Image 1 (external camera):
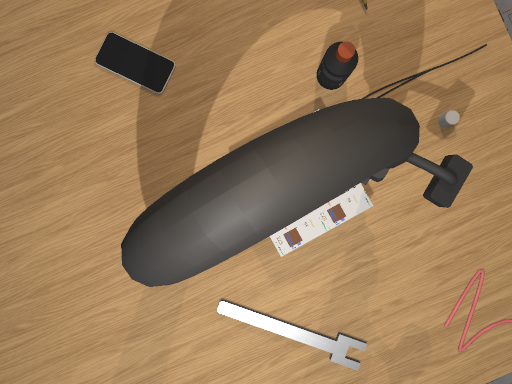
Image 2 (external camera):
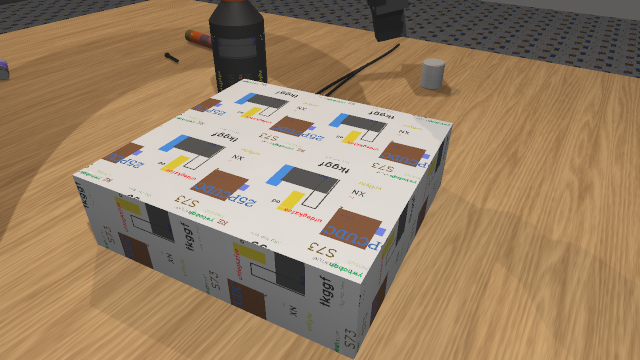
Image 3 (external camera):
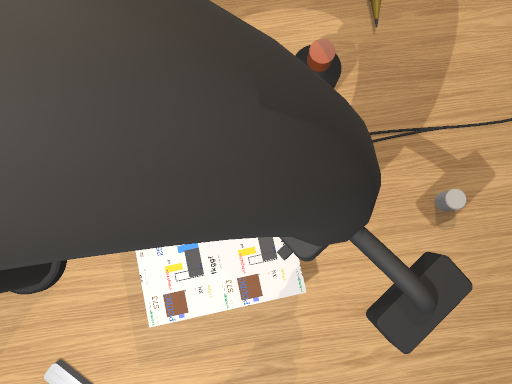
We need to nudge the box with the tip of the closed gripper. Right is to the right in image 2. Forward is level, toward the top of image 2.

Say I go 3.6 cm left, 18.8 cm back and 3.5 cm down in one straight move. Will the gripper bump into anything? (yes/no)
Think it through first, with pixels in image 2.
Path of the gripper's tip: [390, 36] to [362, 211]
Height above the table: 11.3 cm to 7.8 cm
Nothing is in the way.
Answer: no
